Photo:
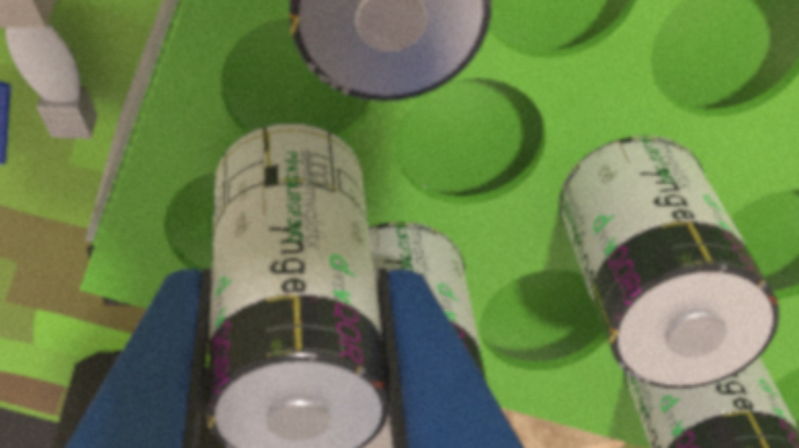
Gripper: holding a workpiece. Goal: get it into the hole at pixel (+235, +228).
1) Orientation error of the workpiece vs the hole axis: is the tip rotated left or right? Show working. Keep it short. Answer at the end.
Tip at [288, 179]
50 mm back along its center line: [298, 415]
If it were straight, that would be at [286, 387]
The difference has a component of 13.8 px right
At about 7.17 px/mm, that's 13.8 / 7.17 = 1.9 mm
Its rear end leans asin(1.9 / 50) = 2° that way, so its tip points left
Answer: Left

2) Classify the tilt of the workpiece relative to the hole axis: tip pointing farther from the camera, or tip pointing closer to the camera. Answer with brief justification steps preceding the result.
If it were straight, the workpiece would be seen about 35° from end-on
It's seen about 42° from end-on
Its rear end leans 42 - 35 = 7° farther from the camera, so its tip points closer to the camera
Answer: Closer

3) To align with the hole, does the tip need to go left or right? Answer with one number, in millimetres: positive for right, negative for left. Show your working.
Tip at [288, 179], hole at [235, 228]
Gap along the axis ≈ 2.8 mm
Pushed straight in, it lands at [288, 170]
Its miss has a component of 50.5 px right
Scale that way ≈ 5.42 px/mm
Offset = 50.5 / 5.42 = 9.3 mm
Answer: -9.3

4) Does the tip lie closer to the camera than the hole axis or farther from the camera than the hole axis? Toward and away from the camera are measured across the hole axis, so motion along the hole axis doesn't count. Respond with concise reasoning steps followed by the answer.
Tip at [288, 179], hole at [235, 228]
Gap along the axis ≈ 2.8 mm
Pushed straight in, it lands at [288, 170]
Its miss has a component of 60.0 px closer to the camera
Scale that way ≈ 4.39 px/mm
Offset = 60.0 / 4.39 = 13.7 mm
Answer: Closer
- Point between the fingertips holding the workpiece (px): [295, 280]
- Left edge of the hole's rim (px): [164, 225]
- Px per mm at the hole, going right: 5.3
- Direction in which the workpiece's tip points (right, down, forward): [-0.03, -0.62, 0.79]
